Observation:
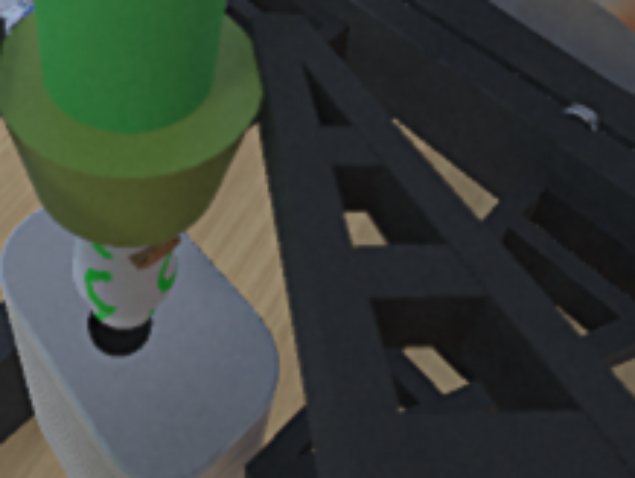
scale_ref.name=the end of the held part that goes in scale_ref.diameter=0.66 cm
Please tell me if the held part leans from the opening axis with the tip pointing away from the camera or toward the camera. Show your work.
If it were straight, the held part would be seen about 26° from end-on
It's seen about 29° from end-on
Its rear end leans 29 - 26 = 3° away from the camera, so its tip points toward the camera
So: Toward
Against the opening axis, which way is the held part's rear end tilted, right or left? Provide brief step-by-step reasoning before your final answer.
Tip at (123, 298)
30 mm back along its center line: (128, 60)
If it were straight, that would be at (111, 83)
The difference has a component of 18.6 px right
At about 14.67 px/mm, that's 18.6 / 14.67 = 1.3 mm
Its rear end leans asin(1.3 / 30) = 2° that way, so its tip points left
So: Right
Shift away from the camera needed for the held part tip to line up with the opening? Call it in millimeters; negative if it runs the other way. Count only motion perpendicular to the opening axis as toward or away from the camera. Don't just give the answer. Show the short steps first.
Tip at (123, 298), opening at (119, 322)
Gap along the axis ≈ 10.7 mm
Pushed straight in, it lands at (126, 349)
Its miss has a component of 27.5 px toward the camera
Scale that way ≈ 10.2 px/mm
Offset = 27.5 / 10.2 = 2.7 mm
So: 2.7
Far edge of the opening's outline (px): (118, 290)
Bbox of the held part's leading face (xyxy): [94, 270, 153, 328]
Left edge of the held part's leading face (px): (94, 300)
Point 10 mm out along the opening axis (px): (116, 274)
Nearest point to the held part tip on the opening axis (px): (116, 270)
